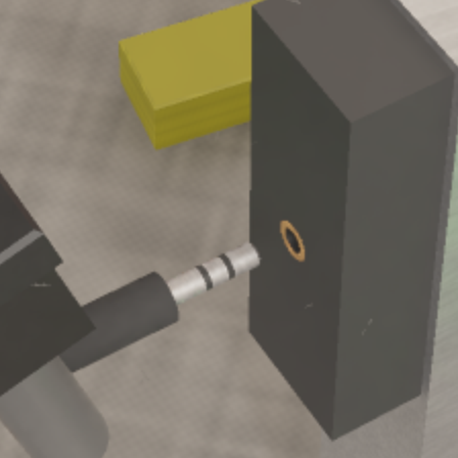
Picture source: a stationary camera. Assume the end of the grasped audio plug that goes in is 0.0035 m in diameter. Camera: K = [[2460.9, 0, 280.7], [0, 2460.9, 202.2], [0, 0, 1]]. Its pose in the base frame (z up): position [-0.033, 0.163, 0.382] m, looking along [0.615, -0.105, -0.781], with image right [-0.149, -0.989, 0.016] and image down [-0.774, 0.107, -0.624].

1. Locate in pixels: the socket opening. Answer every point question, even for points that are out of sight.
(292, 240)
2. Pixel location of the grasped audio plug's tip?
(255, 252)
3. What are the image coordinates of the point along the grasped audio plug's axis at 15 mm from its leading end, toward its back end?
(158, 299)
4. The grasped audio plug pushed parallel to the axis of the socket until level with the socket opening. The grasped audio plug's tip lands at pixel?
(288, 236)
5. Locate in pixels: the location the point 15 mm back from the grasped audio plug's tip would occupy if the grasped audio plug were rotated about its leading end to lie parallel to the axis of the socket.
(158, 299)
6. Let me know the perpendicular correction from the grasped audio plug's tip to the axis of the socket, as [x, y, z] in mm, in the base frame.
[-1.0, -0.4, 0.2]
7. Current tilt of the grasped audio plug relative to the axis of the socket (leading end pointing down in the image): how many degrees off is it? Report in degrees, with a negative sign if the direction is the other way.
0
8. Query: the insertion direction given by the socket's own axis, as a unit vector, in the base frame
[0.40, -0.92, 0.00]
